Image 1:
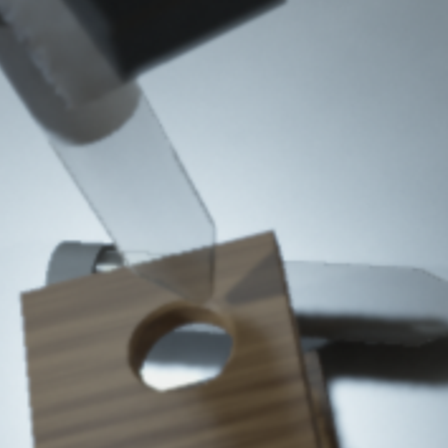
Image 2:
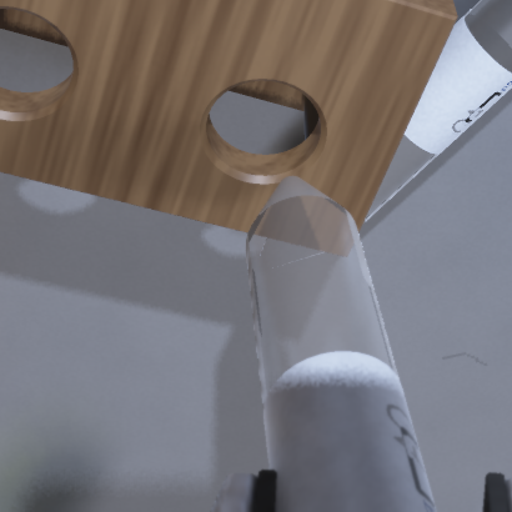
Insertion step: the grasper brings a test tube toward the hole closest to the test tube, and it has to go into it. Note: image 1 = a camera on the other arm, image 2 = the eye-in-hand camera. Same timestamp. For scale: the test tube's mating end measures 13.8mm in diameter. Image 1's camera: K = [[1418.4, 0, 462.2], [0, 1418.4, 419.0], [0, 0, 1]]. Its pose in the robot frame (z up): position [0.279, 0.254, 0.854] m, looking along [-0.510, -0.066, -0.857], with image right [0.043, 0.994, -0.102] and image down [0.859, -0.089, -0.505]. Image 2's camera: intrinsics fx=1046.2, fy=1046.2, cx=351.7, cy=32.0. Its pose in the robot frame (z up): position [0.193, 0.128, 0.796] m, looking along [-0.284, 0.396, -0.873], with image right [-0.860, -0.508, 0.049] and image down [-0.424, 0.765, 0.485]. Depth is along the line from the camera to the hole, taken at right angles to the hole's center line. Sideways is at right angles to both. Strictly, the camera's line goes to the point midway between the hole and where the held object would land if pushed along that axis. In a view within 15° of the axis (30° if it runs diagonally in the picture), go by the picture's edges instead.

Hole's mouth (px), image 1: (181, 344)
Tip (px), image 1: (202, 295)
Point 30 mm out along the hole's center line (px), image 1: (120, 219)
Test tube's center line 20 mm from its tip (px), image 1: (149, 207)
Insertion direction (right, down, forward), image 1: [0.10, 0.50, 0.86]
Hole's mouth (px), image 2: (263, 132)
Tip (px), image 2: (291, 186)
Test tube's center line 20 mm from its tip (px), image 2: (310, 282)
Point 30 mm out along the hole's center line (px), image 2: (256, 292)
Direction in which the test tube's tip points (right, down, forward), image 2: [-0.16, -0.42, 0.89]
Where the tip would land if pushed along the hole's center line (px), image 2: (291, 171)
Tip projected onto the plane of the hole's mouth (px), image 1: (208, 308)
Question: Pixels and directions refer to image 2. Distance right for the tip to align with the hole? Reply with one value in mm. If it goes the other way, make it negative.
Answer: -3.8
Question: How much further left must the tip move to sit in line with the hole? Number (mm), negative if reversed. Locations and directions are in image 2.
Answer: 3.8
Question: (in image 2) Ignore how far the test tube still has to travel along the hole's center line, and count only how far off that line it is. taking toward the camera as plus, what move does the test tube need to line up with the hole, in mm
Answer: +6.2 mm
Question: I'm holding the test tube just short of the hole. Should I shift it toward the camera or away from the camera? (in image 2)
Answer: I should shift it toward the camera.
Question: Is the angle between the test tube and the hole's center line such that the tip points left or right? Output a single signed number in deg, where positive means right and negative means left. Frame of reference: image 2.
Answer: -6.1
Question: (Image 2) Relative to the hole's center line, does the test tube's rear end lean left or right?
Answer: Right
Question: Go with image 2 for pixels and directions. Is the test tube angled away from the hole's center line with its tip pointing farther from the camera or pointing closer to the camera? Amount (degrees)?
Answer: 4.2 degrees farther
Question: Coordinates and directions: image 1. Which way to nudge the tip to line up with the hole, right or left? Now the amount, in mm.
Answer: 5.9 mm left
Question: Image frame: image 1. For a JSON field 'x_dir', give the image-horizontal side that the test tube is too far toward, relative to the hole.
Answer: right
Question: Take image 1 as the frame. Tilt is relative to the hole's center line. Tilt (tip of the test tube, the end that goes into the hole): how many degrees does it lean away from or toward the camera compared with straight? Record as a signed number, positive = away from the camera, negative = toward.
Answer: -5.8°
